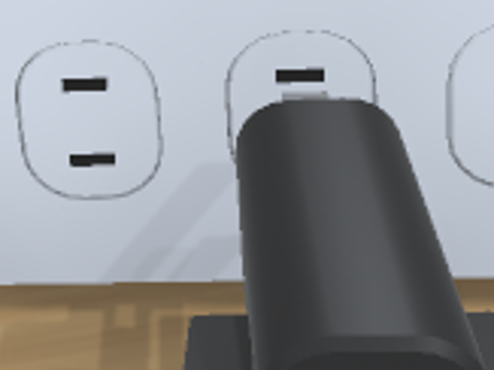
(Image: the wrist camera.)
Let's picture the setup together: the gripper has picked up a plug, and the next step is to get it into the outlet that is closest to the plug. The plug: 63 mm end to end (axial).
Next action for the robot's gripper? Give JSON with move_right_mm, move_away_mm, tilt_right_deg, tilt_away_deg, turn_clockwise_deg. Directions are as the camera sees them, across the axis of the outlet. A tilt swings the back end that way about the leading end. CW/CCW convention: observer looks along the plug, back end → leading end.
{"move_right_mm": 0.0, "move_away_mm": 0.2, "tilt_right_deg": 0, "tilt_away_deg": 0, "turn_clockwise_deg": 0}

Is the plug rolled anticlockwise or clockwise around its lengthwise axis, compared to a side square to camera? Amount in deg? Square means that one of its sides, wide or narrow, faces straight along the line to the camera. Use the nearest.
clockwise, 8°
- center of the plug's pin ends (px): (305,136)
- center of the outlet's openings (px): (301,115)
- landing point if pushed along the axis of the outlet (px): (301,114)
